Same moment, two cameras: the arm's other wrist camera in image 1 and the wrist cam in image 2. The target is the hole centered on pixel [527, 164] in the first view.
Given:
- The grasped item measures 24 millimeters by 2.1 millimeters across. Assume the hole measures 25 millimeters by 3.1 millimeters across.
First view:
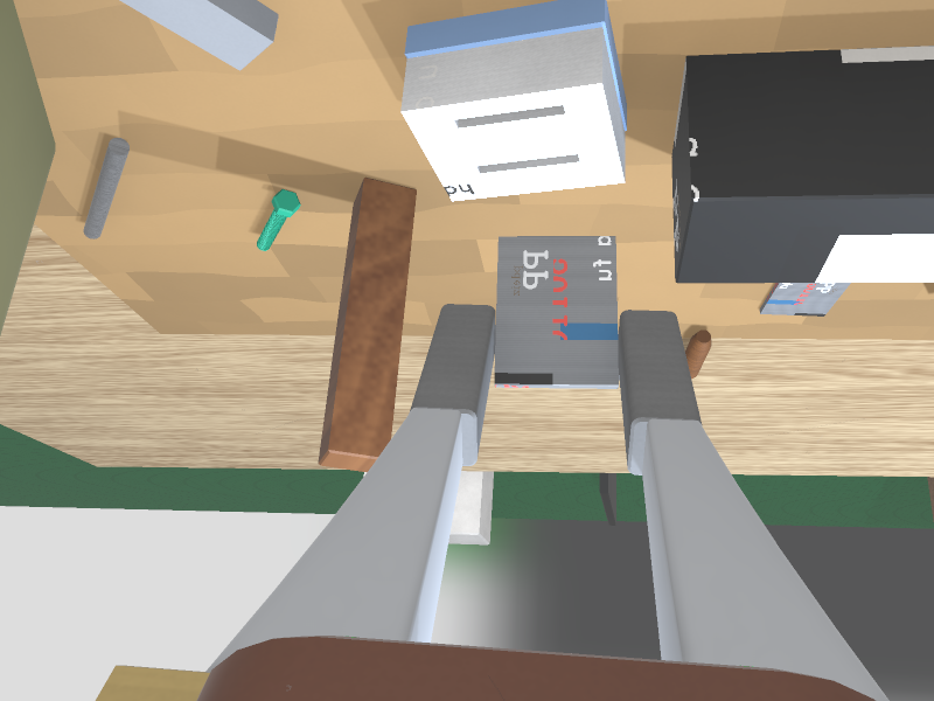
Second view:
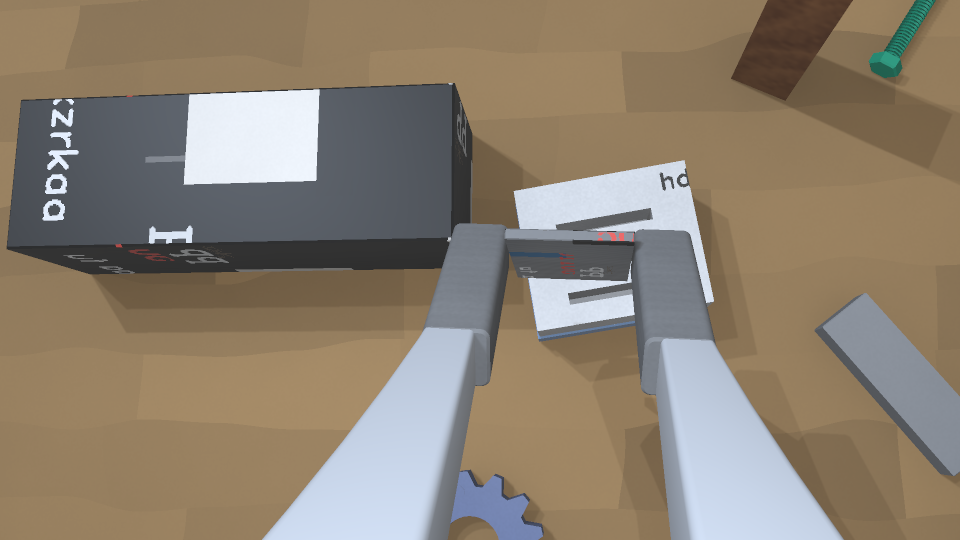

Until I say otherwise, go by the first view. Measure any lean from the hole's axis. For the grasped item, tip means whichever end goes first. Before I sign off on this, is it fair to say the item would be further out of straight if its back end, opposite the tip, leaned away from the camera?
Yes
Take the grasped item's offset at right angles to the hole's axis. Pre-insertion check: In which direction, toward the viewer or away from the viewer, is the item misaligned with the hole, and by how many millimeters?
Toward the viewer, 19.7 mm
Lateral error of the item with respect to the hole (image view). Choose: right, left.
Right
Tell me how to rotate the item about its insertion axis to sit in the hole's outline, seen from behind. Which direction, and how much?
Counterclockwise, 12 degrees
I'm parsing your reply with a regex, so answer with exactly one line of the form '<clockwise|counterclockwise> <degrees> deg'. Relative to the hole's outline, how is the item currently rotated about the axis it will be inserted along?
clockwise 12 deg
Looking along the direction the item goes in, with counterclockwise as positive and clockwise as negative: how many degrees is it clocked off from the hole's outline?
-12°
